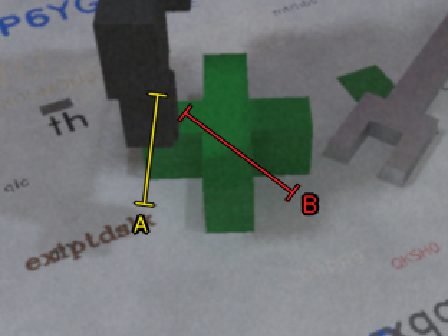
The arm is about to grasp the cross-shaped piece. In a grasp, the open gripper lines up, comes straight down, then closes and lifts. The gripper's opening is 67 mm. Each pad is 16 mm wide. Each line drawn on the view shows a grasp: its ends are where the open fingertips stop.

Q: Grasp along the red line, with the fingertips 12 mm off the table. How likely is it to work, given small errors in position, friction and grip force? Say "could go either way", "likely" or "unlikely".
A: likely
